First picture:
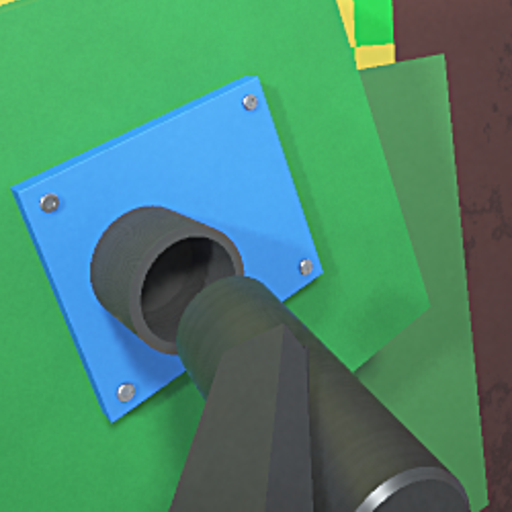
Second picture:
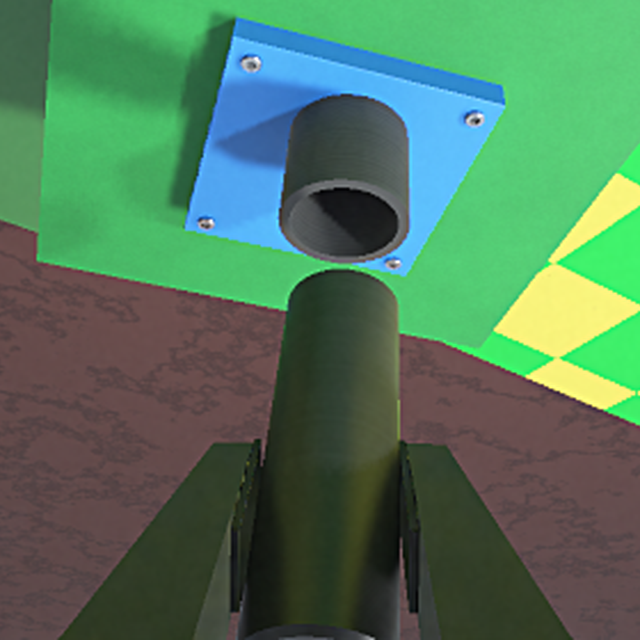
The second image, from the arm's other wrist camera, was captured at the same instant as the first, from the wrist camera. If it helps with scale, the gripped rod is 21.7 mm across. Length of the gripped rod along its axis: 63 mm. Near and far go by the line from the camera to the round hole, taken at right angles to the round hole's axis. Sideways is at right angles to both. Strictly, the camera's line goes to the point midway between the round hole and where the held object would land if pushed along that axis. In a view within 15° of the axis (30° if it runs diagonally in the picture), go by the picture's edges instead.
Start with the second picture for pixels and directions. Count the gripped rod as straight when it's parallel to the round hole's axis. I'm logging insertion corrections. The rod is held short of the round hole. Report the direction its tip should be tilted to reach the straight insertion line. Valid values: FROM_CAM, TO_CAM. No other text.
TO_CAM
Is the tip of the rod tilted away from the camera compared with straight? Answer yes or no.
yes
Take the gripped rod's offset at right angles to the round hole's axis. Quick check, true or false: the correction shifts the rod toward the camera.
False
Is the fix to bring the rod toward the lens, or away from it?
Away from the lens, 2.6 mm.
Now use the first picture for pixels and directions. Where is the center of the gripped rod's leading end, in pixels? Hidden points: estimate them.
[227, 326]
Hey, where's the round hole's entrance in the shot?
[190, 289]
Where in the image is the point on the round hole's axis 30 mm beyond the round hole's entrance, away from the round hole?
[257, 331]
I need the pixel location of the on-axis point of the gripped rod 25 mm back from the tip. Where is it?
[279, 393]
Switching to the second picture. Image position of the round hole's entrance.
[344, 224]
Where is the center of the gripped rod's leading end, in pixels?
[343, 305]
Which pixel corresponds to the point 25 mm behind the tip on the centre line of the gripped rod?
[335, 417]
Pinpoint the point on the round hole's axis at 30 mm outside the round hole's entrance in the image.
[337, 348]
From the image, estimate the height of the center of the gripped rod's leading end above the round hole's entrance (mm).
22.3
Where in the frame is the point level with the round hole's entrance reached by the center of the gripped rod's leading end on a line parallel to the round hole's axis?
[348, 216]
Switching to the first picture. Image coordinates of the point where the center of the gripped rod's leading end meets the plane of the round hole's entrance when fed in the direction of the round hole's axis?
[179, 295]
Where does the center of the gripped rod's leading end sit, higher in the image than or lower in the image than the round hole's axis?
lower
